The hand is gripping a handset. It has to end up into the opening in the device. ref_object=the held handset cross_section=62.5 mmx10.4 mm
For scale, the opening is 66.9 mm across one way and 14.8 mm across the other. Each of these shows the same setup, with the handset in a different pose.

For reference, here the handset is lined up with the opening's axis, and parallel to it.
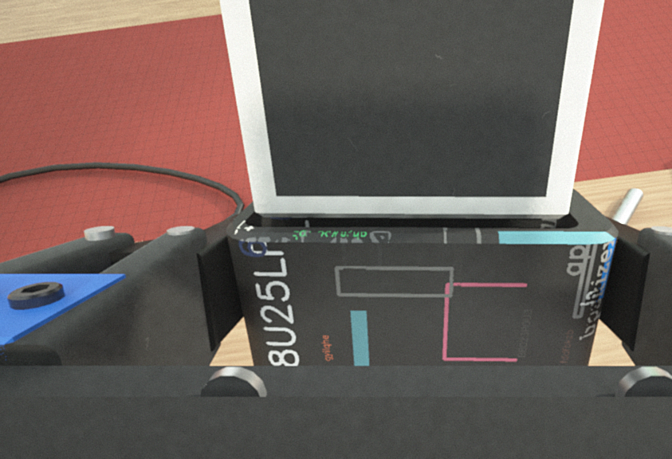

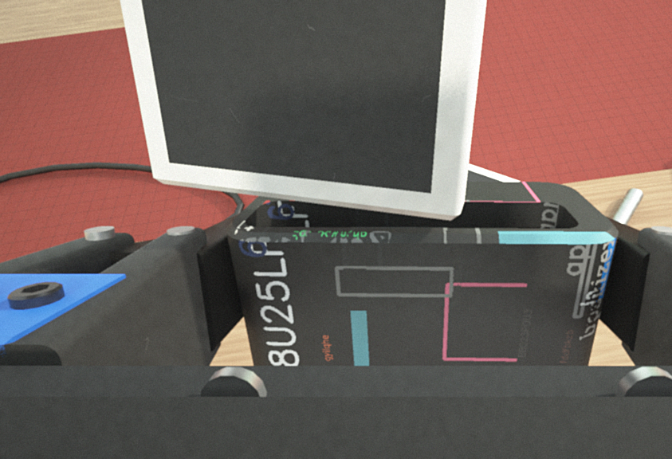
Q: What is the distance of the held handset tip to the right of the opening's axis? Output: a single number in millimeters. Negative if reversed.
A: -21.2

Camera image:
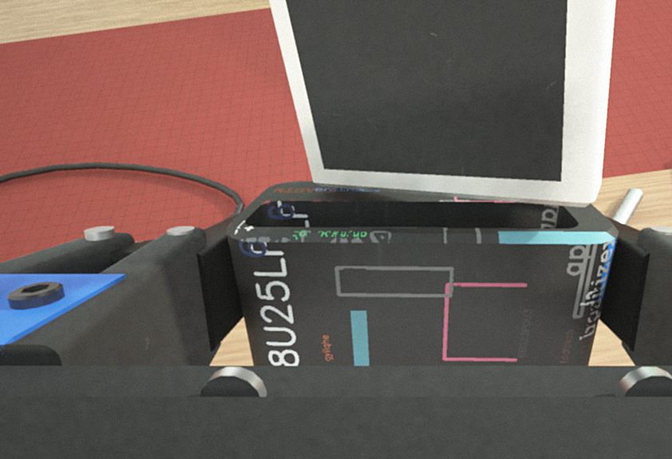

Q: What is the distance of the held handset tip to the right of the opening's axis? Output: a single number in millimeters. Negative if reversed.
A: +5.7

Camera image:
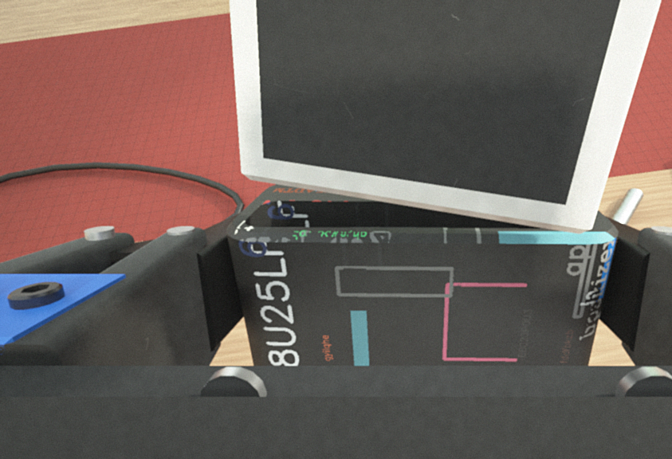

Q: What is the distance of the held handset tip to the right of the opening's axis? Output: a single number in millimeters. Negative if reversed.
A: -0.3

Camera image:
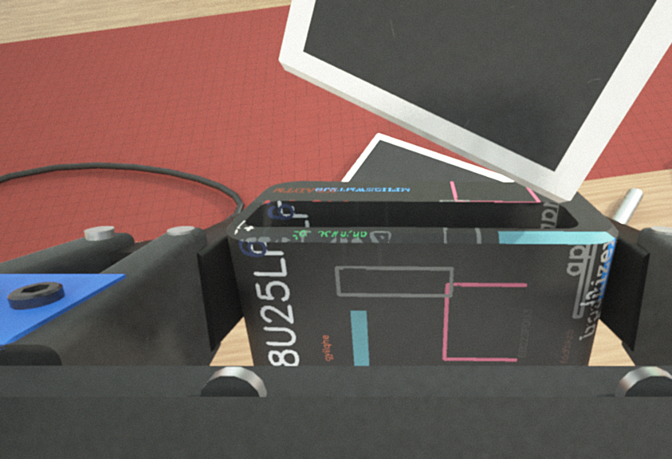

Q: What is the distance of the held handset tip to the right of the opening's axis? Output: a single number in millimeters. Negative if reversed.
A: +2.0

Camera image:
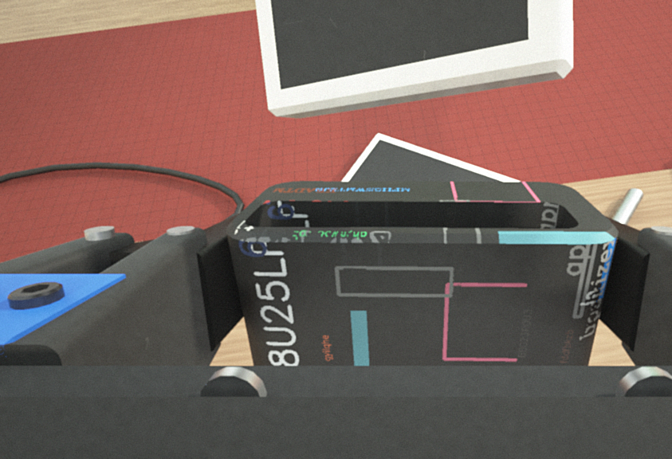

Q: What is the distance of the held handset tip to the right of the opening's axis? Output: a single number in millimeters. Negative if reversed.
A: -2.0

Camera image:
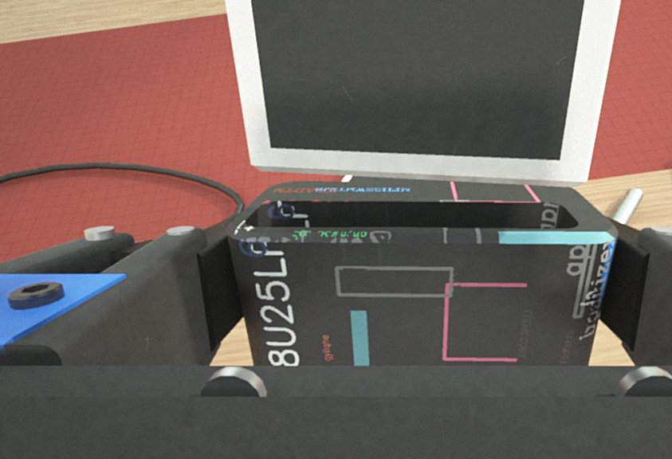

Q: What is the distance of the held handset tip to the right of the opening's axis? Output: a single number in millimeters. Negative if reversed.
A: +0.2
